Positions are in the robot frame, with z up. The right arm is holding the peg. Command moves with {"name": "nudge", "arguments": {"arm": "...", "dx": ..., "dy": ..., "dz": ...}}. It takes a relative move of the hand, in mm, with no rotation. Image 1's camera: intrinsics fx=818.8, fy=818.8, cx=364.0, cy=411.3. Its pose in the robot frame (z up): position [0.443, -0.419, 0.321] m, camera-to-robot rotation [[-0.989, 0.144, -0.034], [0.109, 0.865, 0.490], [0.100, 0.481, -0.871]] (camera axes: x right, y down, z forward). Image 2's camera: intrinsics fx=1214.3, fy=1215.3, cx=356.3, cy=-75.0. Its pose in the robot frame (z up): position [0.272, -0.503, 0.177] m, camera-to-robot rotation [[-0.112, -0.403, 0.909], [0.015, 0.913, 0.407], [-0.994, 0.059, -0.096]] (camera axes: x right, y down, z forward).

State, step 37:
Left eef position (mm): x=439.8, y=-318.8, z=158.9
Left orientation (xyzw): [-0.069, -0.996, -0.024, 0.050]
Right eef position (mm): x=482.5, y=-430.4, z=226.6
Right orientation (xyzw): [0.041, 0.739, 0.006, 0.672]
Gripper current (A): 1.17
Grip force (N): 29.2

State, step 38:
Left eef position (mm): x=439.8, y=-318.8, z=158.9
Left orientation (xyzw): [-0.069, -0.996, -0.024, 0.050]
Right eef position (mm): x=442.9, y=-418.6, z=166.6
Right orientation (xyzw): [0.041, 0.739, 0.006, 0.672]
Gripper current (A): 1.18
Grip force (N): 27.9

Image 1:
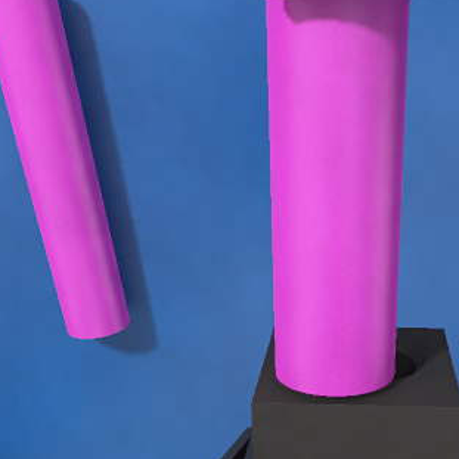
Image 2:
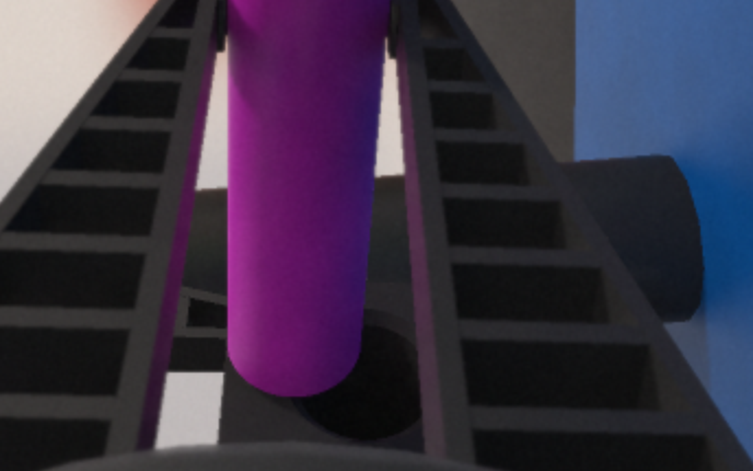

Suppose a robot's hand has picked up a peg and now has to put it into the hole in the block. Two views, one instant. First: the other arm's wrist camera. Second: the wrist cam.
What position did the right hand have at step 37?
x=482.5, y=-430.4, z=226.6
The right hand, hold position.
{"name": "nudge", "arguments": {"arm": "right", "dx": 0.0, "dy": 0.0, "dz": 0.0}}
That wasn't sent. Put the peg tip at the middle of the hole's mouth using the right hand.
{"name": "nudge", "arguments": {"arm": "right", "dx": -6.0, "dy": 3.3, "dz": -12.1}}
